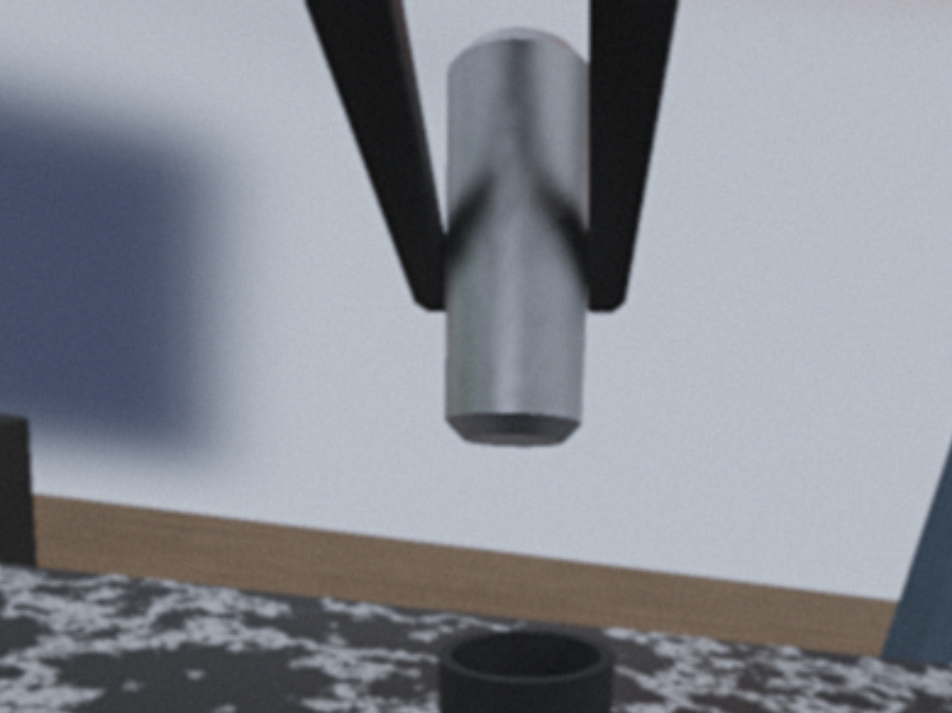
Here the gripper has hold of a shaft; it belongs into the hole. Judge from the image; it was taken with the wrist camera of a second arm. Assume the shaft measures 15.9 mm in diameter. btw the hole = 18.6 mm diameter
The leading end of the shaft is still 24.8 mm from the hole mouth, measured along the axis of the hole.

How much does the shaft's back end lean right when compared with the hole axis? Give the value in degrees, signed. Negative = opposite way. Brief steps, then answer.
Tip at (513, 441)
30 mm back along its center line: (519, 152)
If it were straight, that would be at (514, 133)
The difference has a component of 5.2 px right
At about 9.47 px/mm, that's 5.2 / 9.47 = 0.5 mm
Its back end leans asin(0.5 / 30) = 1° that way, so its tip points left
=> 1

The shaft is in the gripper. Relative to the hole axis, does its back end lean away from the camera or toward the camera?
Away
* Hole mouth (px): (526, 653)
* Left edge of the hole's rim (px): (451, 652)
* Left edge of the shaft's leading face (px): (462, 439)
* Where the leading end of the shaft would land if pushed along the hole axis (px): (512, 647)
